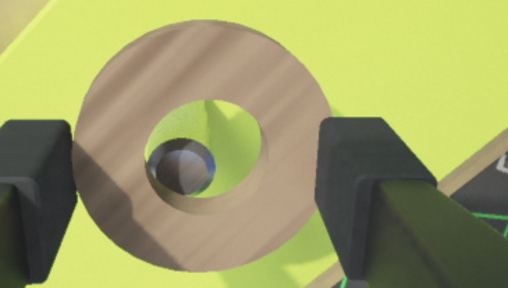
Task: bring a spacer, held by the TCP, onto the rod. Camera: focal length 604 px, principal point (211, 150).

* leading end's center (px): (202, 144)
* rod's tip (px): (181, 173)
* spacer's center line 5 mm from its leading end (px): (206, 155)
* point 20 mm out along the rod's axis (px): (185, 234)
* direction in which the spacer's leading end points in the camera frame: [-0.12, -0.37, 0.92]
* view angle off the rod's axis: 28 deg
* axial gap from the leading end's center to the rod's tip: 2.9 mm
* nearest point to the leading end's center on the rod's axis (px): (181, 181)
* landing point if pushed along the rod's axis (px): (201, 137)
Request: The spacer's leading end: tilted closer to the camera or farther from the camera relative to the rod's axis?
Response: farther
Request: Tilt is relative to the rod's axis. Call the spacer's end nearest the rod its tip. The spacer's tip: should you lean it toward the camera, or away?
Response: toward
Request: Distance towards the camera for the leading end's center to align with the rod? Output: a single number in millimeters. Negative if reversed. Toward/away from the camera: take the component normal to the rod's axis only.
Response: -6.8
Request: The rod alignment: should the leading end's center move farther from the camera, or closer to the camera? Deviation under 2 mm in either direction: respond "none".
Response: farther
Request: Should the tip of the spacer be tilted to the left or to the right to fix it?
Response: The tip should be tilted to the right.
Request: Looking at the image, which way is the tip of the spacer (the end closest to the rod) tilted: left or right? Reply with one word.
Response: left
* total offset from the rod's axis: 8.0 mm
